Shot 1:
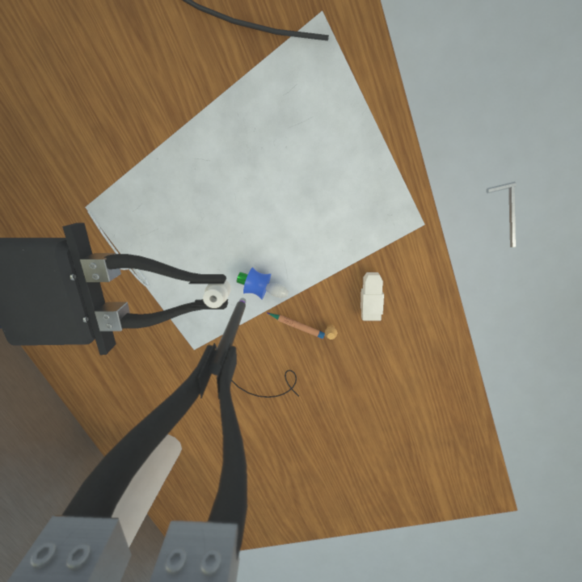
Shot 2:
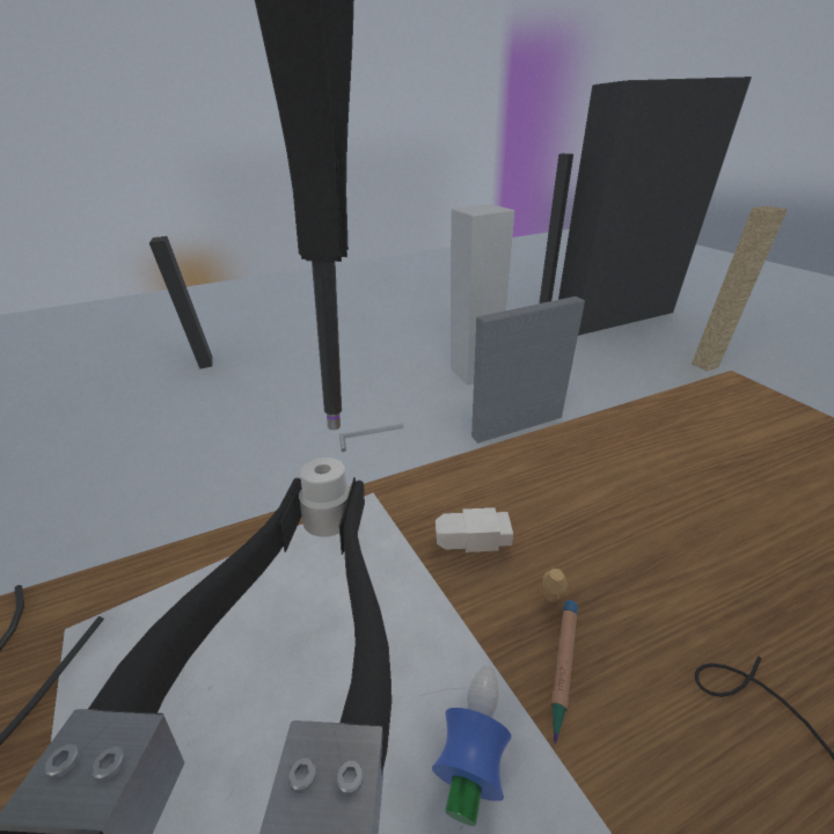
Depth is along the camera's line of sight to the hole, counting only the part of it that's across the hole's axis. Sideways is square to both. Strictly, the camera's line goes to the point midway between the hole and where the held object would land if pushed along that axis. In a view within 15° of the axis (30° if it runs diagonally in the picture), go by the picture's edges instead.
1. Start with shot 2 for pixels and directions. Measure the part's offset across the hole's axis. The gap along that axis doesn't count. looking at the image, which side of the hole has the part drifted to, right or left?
right

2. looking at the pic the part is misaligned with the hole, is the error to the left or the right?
to the right

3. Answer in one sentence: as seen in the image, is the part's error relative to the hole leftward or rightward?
Its error is rightward.

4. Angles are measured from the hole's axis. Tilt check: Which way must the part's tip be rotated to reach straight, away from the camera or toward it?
The tip must be rotated 2° toward the camera.

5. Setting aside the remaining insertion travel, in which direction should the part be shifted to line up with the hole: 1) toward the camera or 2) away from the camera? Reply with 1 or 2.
1

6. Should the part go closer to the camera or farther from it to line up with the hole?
Closer
